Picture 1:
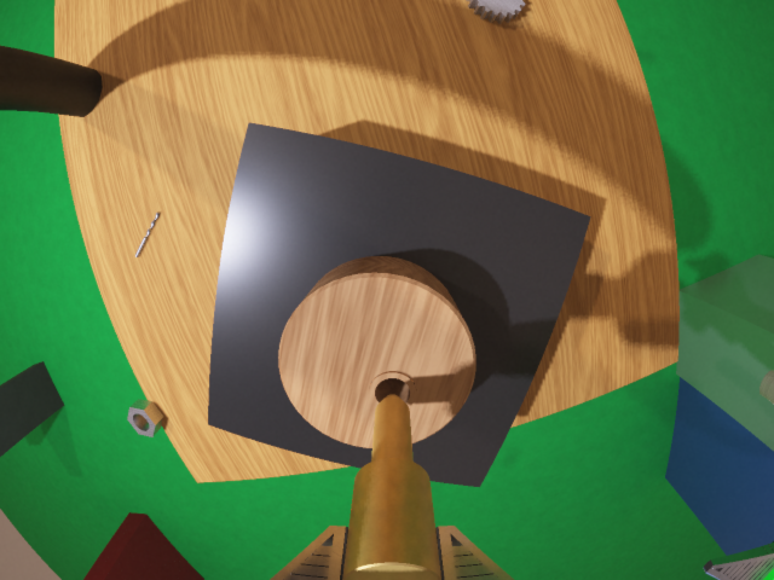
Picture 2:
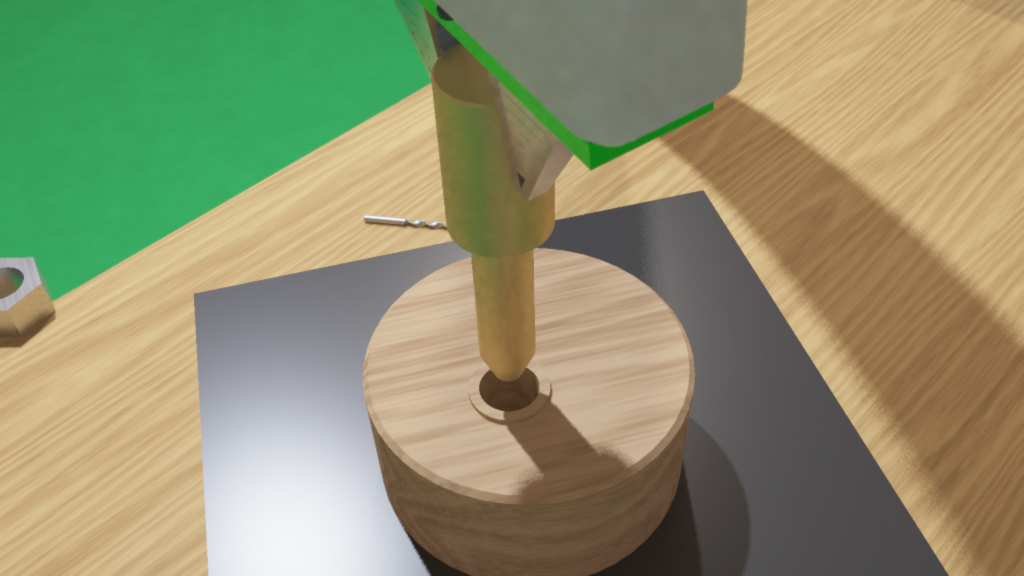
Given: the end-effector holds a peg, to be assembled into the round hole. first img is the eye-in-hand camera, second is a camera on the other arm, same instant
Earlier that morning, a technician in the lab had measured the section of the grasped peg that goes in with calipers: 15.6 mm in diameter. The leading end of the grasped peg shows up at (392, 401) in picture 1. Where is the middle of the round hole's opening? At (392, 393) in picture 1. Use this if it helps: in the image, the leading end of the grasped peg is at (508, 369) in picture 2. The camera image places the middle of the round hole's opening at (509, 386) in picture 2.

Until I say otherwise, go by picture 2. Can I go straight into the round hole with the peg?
Yes. It's lined up and straight, so slide it straight in.
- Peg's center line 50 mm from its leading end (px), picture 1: (392, 473)
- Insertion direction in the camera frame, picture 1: [0.00, -0.24, 0.97]
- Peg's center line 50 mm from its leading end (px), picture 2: (501, 239)
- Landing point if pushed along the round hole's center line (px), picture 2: (509, 386)
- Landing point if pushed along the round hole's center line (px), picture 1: (392, 393)
